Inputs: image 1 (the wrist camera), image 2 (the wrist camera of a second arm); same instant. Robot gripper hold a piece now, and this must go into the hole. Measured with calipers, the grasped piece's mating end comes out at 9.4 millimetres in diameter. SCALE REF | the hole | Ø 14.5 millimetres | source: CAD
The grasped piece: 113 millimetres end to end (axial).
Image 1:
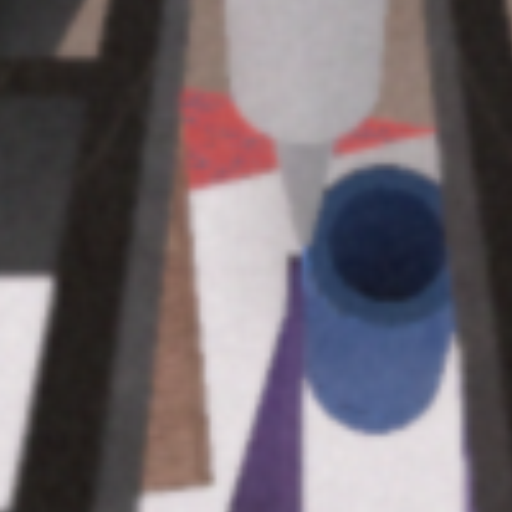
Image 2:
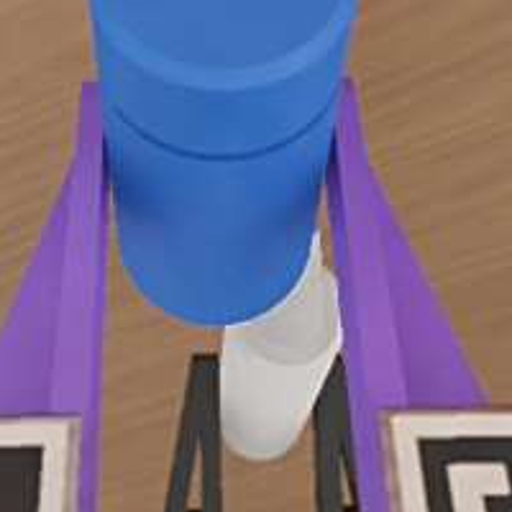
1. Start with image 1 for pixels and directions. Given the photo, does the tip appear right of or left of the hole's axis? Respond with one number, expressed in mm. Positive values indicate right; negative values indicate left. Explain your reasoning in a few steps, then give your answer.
Tip at (303, 239), hole at (387, 243)
Gap along the axis ≈ 0.7 mm
Pushed straight in, it lands at (303, 241)
Its miss has a component of 83.9 px left
Scale that way ≈ 8.16 px/mm
Offset = 83.9 / 8.16 = 10.3 mm
Answer: -10.3

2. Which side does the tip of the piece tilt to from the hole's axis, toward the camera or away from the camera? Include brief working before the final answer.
If it were straight, the piece would be seen about 20° from end-on
It's seen about 26° from end-on
Its rear end leans 26 - 20 = 6° away from the camera, so its tip points toward the camera
Answer: Toward
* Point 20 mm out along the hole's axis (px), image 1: (394, 180)
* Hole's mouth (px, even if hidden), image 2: (215, 228)
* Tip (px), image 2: (310, 226)
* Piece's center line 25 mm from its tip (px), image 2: (294, 287)
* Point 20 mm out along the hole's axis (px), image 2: (213, 296)
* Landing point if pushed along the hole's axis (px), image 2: (311, 224)

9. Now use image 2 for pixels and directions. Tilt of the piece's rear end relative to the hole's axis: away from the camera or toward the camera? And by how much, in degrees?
6° away

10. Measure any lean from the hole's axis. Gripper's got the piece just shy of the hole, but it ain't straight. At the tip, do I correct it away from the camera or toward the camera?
Away
